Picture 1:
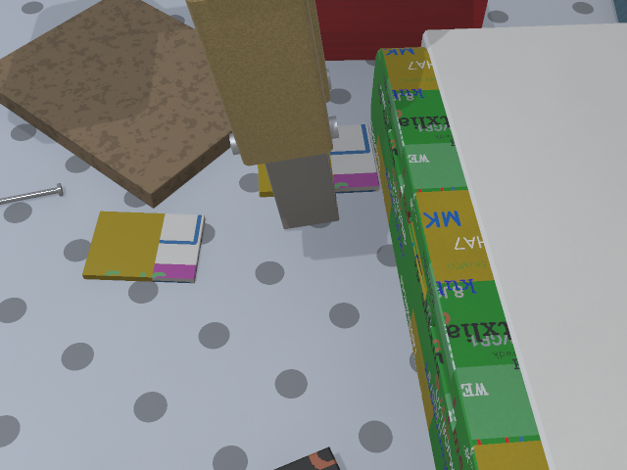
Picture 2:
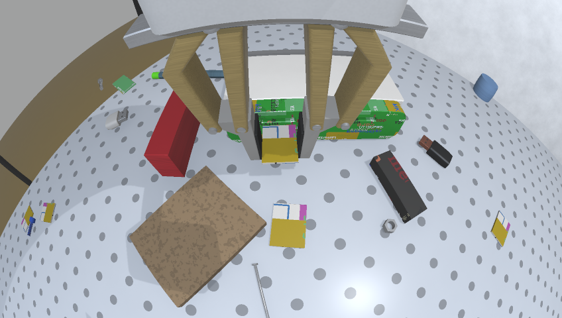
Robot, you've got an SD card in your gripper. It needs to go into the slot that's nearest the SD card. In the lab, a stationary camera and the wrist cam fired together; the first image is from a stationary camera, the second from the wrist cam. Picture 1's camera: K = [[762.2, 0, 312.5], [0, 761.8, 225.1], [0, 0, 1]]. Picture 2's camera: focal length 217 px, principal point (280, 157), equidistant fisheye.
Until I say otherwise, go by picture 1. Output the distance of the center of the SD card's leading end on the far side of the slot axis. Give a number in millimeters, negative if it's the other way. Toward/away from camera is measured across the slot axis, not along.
-0.6
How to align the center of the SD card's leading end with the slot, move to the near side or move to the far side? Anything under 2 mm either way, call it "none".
none
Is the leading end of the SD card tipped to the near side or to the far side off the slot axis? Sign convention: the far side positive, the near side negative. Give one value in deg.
0
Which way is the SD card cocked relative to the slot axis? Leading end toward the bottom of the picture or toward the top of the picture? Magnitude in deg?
0°
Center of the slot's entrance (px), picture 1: (395, 155)
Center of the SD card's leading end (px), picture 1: (373, 156)
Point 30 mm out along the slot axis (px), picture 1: (287, 161)
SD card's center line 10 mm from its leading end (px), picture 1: (337, 158)
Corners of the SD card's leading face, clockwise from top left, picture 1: (368, 124), (379, 185), (379, 191), (367, 129)
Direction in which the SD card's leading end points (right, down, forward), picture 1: [1.00, -0.05, 0.07]
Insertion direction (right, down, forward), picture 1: [1.00, -0.05, 0.07]
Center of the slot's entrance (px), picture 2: (278, 120)
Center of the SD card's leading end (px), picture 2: (278, 126)
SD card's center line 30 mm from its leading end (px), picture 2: (280, 160)
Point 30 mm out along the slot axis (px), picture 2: (279, 152)
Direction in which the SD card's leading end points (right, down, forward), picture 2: [-0.03, -0.84, 0.54]
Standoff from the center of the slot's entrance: 6.3 mm
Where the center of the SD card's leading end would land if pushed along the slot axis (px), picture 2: (278, 119)
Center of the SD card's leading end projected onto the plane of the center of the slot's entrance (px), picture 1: (396, 155)
